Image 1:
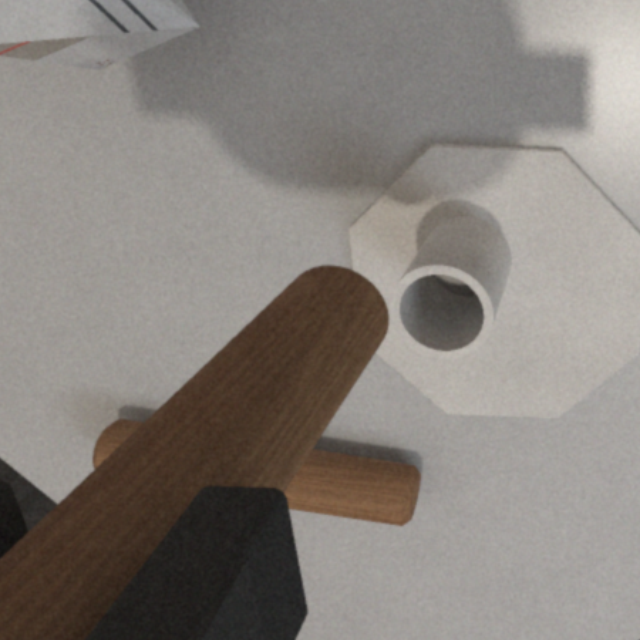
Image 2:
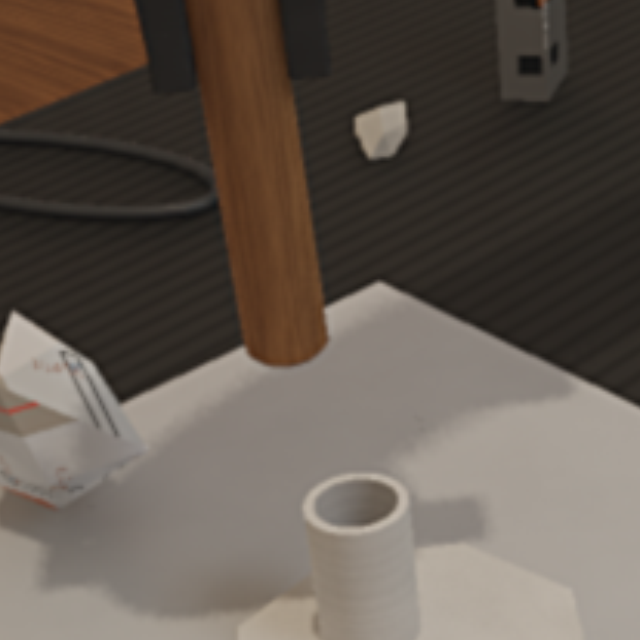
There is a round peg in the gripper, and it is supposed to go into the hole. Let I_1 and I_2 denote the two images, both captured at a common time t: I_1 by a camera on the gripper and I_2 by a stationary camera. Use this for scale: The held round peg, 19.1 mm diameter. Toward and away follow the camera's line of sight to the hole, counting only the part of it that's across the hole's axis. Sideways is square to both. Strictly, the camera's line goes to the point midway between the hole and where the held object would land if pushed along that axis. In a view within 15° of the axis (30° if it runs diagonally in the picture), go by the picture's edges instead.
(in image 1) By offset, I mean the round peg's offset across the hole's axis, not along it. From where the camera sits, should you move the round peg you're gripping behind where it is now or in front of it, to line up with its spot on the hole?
Behind
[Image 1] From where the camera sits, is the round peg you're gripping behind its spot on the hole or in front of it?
In front
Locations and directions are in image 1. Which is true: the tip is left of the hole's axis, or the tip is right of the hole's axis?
left
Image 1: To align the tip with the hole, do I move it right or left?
right
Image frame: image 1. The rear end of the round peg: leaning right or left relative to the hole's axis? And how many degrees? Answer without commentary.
left, 1°
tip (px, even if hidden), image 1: [341, 309]
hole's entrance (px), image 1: [441, 313]
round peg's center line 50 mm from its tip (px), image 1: [212, 464]
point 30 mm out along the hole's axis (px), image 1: [412, 375]
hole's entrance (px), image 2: [356, 502]
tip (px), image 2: [288, 350]
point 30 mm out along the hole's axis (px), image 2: [342, 392]
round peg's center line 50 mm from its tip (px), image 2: [256, 150]
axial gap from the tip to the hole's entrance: 33.3 mm
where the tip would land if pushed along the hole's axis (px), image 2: [304, 471]
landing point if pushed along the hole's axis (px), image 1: [387, 249]
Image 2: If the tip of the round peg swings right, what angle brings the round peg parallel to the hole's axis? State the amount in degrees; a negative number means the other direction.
-1
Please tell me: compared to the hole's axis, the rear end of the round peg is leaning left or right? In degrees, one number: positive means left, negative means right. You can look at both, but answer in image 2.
1
